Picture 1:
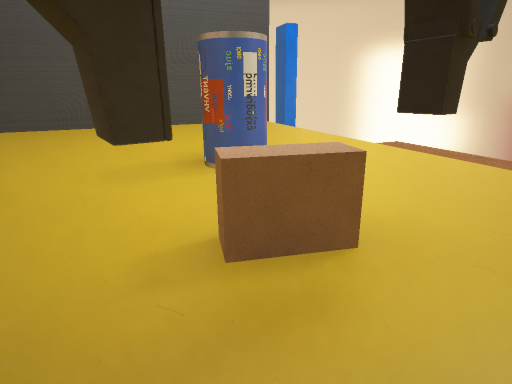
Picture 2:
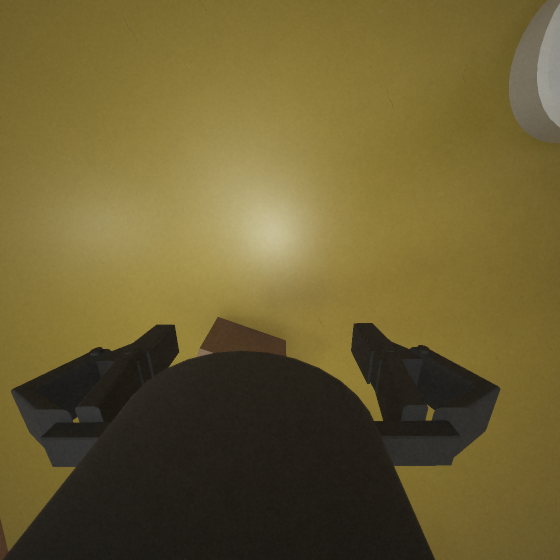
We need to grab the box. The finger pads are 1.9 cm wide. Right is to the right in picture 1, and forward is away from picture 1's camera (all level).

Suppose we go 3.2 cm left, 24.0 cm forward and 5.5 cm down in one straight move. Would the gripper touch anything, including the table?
Yes.
